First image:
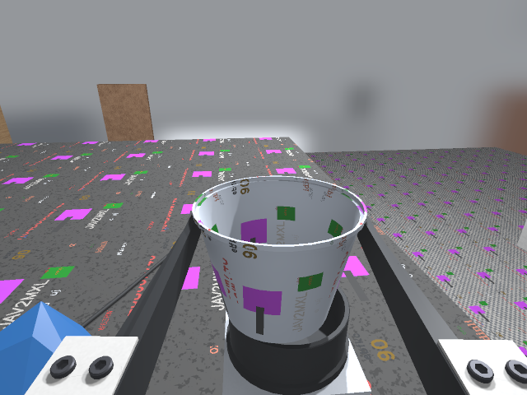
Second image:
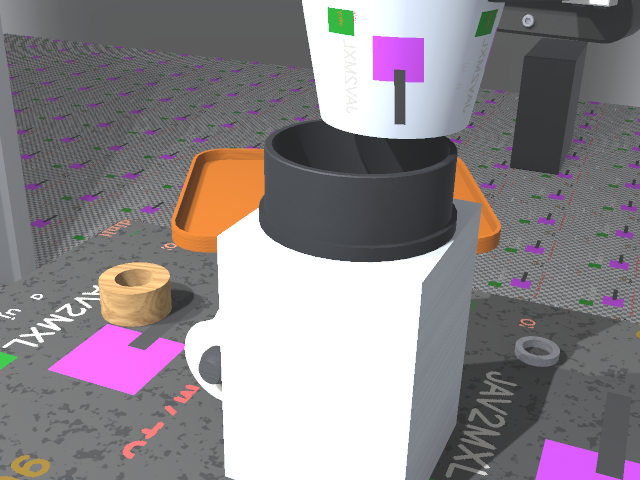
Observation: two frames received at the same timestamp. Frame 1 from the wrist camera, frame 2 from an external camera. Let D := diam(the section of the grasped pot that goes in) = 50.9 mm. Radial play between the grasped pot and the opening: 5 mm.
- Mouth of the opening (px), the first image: (288, 299)
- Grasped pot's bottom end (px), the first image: (276, 302)
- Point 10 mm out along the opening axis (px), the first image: (288, 284)
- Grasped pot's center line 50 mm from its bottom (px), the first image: (278, 212)
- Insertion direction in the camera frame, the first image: [0.00, 0.92, 0.40]
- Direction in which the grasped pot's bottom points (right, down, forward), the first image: [0.00, 0.92, 0.40]
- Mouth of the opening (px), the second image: (360, 143)
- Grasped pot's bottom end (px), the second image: (394, 116)
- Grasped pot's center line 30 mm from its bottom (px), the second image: (399, 28)
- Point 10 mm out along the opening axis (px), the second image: (362, 115)
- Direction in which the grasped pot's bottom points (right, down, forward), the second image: [-0.02, 0.91, 0.42]
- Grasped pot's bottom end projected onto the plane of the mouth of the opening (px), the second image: (392, 139)
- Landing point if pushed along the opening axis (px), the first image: (276, 314)
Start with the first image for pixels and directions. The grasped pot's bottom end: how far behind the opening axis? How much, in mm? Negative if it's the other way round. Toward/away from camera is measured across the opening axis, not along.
-11.8
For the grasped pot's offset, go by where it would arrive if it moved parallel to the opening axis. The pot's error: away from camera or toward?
Toward the camera.
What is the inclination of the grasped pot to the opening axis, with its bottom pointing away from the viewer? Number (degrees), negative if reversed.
0.0
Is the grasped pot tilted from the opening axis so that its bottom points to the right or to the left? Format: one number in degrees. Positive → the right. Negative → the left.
0.0
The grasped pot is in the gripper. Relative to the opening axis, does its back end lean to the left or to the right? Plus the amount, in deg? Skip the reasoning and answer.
0.0 degrees
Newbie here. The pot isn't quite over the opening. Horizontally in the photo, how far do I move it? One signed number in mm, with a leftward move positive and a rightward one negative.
-6.0 mm
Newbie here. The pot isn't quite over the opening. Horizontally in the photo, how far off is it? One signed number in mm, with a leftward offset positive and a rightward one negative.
+6.0 mm
